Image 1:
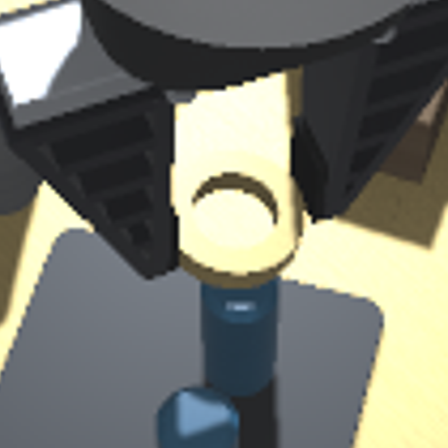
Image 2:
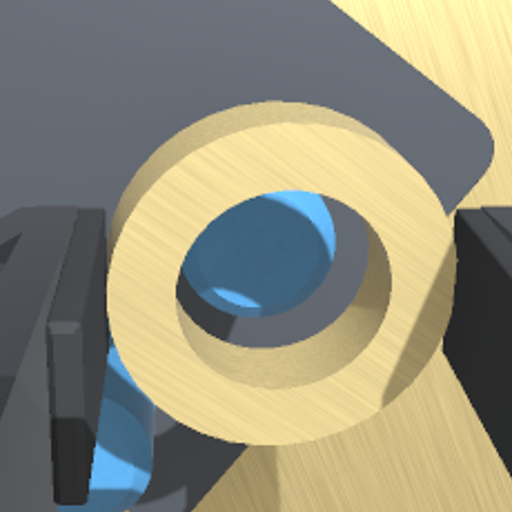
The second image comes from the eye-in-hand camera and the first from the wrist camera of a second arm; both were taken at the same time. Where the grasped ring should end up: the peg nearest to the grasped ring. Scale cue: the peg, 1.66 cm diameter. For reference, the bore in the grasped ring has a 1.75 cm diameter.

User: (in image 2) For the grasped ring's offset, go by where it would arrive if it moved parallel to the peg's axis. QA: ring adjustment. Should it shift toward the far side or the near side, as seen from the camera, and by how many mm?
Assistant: Far side, 4 mm
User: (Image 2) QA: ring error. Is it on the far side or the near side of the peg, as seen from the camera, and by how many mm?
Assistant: Near side, 4 mm
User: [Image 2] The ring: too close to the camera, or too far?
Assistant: Too close
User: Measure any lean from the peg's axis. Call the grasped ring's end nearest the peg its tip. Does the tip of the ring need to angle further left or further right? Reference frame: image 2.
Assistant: Further right
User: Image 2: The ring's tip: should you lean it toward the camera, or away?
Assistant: away
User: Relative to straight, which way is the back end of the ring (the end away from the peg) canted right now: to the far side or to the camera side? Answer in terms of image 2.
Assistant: Far side
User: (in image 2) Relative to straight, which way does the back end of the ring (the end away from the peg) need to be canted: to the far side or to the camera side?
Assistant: Camera side
